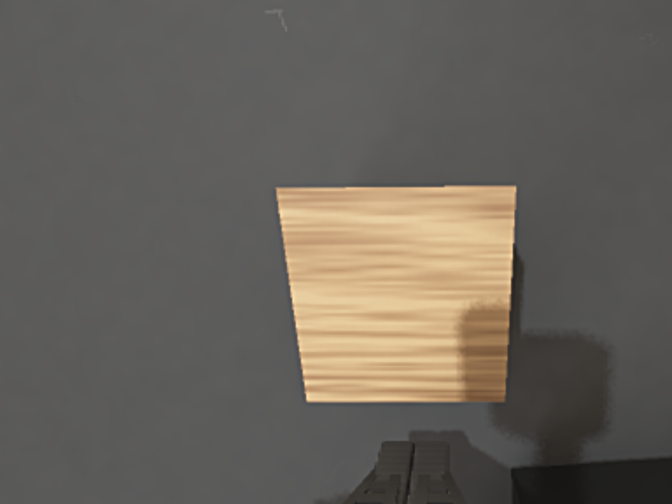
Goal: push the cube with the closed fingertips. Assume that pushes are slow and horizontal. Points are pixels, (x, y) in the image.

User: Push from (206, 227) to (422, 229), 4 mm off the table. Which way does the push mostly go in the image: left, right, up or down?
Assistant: right

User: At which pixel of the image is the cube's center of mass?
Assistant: (411, 284)

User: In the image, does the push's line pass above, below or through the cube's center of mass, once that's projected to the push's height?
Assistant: Above it

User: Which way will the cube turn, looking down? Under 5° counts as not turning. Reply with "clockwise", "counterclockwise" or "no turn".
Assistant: clockwise
